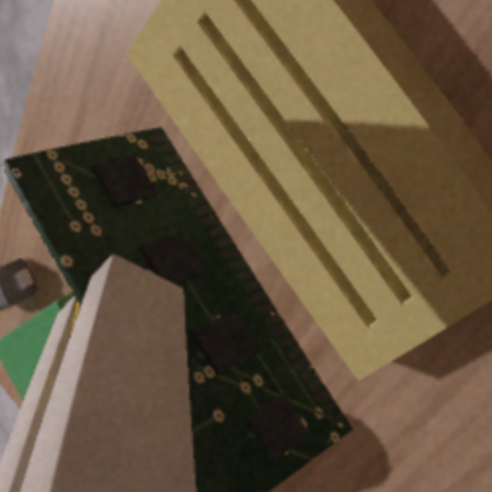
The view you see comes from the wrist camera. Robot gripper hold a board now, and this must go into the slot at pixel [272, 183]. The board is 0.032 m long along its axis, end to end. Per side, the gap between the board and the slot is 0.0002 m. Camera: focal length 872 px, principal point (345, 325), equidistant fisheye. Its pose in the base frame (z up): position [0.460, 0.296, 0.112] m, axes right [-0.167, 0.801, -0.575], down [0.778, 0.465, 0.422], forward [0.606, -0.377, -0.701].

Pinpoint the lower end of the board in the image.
(252, 275)
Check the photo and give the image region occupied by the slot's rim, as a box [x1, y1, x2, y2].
[176, 50, 374, 323]
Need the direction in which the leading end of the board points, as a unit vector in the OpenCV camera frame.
[0.53, -0.30, 0.80]
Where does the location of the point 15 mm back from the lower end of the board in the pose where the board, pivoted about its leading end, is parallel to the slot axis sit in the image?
(184, 316)
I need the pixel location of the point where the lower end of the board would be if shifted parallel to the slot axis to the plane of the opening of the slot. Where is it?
(307, 243)
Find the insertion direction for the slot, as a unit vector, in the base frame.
[0.00, 0.00, -1.00]
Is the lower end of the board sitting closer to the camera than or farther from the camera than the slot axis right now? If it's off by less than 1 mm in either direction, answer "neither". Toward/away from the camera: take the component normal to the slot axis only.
neither
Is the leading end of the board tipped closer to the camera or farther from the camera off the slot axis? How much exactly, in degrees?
farther, 8°
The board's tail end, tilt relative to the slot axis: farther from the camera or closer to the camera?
closer
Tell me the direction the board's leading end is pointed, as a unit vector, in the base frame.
[0.16, -0.02, -0.99]
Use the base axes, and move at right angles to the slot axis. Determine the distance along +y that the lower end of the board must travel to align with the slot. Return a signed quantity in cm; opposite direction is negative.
-0.89
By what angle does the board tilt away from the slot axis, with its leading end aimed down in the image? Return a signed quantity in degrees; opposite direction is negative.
6
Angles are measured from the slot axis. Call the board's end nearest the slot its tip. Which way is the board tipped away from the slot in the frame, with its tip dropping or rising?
dropping
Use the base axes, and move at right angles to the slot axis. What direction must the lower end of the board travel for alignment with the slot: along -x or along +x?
-x
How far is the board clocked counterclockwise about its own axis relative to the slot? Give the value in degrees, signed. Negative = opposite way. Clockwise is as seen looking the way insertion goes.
0
